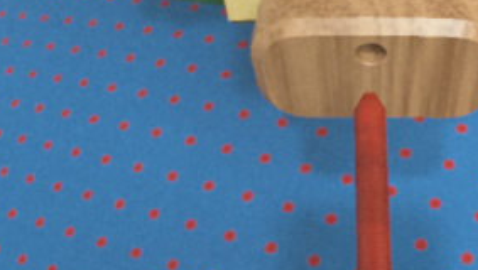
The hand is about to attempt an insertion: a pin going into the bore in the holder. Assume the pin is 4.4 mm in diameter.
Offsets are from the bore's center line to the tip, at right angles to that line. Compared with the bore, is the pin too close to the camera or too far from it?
Too close
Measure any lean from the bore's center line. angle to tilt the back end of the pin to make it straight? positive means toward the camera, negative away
+8°
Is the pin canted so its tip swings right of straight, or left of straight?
Left
